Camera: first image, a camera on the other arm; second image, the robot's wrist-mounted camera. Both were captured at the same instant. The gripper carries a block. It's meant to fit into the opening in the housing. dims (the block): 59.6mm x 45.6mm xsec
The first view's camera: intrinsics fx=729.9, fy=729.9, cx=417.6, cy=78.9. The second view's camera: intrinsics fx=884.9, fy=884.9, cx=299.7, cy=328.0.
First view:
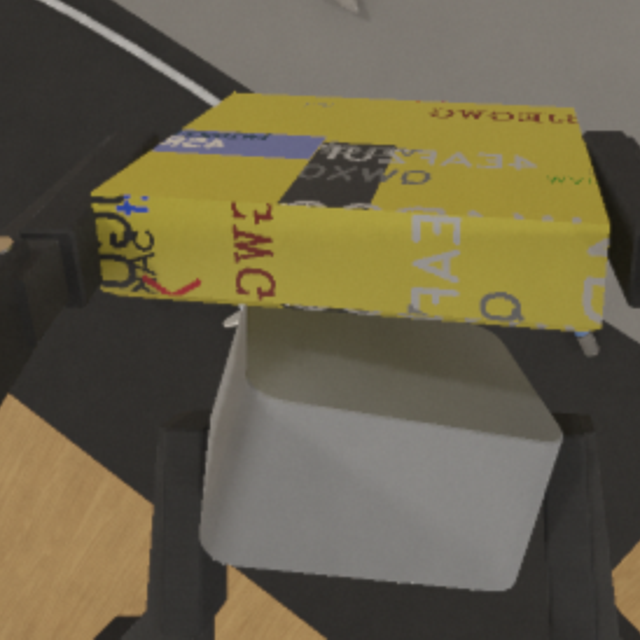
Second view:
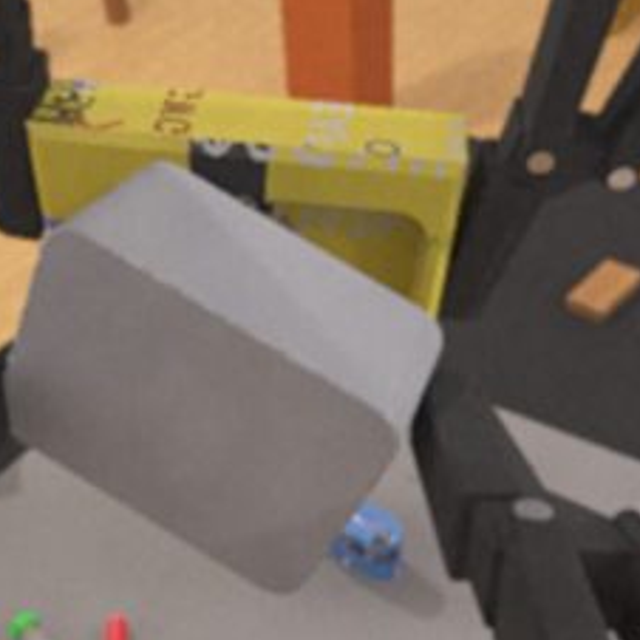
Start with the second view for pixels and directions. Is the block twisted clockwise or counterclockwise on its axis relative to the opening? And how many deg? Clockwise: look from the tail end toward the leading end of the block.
19° clockwise

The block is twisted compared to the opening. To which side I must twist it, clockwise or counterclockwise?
Counterclockwise

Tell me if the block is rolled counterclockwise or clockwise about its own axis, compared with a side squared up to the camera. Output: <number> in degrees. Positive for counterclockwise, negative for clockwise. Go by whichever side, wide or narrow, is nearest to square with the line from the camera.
10

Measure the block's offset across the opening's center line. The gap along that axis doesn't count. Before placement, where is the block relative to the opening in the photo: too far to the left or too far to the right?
It's too far to the left.

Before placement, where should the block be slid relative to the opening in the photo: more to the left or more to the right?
It should be slid more to the right.

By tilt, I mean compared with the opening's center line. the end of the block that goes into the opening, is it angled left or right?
right

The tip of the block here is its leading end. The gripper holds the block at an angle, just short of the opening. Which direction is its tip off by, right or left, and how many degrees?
Right, 16 degrees

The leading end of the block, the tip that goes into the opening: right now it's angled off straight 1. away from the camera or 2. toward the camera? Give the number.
1

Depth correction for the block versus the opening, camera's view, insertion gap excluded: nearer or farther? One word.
farther

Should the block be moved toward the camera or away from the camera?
away from the camera

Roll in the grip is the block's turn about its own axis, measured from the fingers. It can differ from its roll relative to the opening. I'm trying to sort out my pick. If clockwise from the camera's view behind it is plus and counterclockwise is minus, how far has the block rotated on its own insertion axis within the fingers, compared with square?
22°

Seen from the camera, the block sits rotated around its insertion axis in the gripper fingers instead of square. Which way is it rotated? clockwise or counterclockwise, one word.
clockwise
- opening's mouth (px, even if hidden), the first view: [405, 229]
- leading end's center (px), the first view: [394, 354]
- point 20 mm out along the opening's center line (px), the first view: [404, 317]
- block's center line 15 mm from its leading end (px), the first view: [373, 424]
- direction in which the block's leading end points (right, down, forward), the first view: [0.29, -0.95, -0.07]
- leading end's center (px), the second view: [252, 334]
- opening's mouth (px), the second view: [269, 294]
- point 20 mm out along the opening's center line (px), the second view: [256, 361]
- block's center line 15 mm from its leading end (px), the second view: [218, 377]
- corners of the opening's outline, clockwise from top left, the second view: [112, 184], [434, 214], [402, 387], [132, 359]
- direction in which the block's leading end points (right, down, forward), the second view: [0.34, -0.48, 0.81]
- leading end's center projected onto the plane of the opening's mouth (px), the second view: [267, 257]
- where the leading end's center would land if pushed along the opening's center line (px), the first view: [395, 251]

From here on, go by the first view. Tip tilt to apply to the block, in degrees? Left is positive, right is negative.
+16°

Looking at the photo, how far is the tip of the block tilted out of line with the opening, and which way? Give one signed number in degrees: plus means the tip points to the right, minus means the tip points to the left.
16°

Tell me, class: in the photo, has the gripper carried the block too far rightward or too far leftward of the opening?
It has carried it too far leftward.

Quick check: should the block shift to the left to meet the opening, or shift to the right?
It should shift to the right.

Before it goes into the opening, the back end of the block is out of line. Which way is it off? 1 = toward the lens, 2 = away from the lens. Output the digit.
1
